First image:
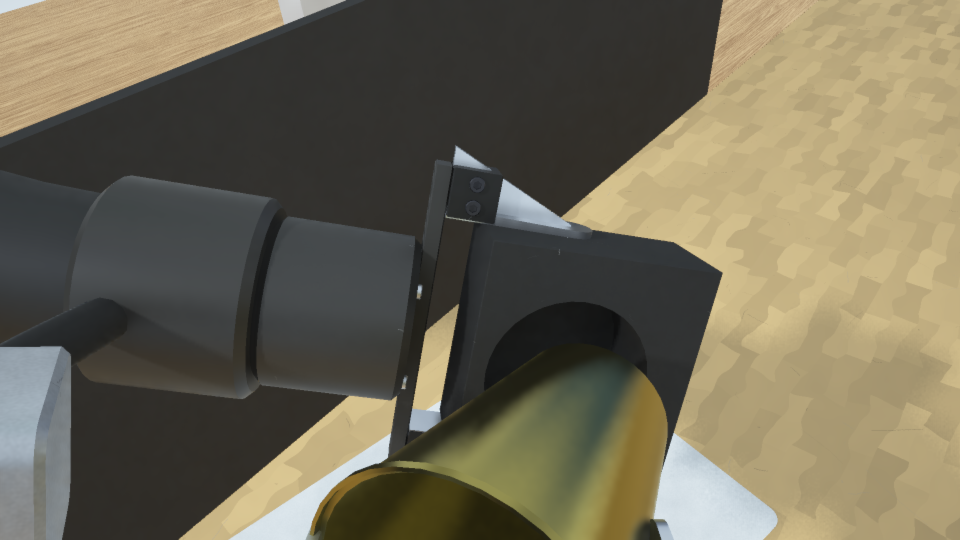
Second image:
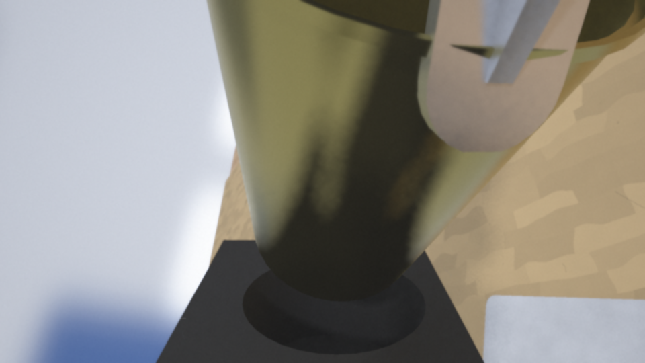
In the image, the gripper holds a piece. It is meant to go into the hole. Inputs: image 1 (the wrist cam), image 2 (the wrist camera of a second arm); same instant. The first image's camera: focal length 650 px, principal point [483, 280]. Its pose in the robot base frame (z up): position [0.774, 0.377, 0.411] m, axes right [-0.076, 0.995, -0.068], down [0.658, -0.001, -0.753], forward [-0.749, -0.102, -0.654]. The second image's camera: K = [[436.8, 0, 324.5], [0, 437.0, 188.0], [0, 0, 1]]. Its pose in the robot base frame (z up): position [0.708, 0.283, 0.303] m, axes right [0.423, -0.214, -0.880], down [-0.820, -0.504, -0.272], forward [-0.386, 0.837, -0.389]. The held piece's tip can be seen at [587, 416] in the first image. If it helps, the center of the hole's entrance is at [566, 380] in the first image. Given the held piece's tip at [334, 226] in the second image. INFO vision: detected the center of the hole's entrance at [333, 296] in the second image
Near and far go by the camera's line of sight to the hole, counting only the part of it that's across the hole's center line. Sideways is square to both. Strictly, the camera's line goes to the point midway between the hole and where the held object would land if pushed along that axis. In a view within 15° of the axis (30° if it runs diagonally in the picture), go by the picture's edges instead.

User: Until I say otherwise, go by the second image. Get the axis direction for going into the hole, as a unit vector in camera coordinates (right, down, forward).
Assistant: [-0.01, 0.96, 0.28]

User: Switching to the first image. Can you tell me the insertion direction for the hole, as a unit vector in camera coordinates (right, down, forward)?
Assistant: [-0.15, -0.32, 0.94]

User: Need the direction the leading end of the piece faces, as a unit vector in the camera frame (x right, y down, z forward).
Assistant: [0.45, -0.31, 0.84]

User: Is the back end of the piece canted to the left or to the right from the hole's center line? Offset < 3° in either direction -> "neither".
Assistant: left

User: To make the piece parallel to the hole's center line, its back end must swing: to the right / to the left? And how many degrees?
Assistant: 31° right

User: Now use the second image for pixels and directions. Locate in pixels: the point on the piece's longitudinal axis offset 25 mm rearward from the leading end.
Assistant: [349, 173]

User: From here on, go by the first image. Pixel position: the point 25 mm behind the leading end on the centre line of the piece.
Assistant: [559, 459]

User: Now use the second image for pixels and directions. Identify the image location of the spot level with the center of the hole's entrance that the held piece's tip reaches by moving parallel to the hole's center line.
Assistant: [333, 296]

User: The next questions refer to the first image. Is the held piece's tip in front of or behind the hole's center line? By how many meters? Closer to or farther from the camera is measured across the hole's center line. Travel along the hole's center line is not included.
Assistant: 0.0001 m in front

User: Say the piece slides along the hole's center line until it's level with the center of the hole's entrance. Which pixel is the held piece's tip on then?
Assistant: [566, 380]

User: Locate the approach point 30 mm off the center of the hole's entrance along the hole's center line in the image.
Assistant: [593, 426]

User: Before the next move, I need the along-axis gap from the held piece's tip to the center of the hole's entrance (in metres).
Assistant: 0.0241

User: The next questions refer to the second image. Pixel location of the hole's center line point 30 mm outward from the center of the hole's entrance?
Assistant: [335, 207]

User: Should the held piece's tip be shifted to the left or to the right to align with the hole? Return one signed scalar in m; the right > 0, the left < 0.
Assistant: 0.0000
